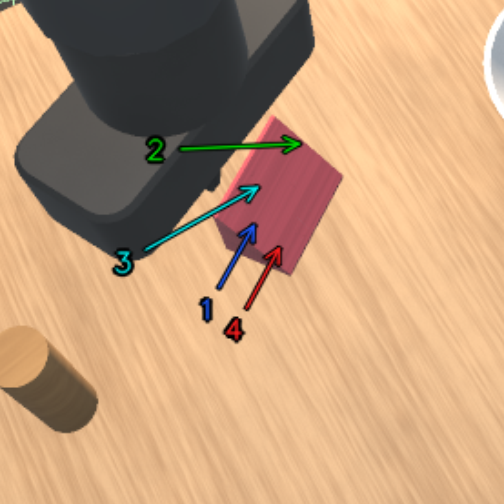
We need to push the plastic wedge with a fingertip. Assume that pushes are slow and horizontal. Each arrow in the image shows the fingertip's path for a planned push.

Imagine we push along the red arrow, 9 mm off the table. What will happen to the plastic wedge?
It slides, and turns counterclockwise by about 10° (seen from above).
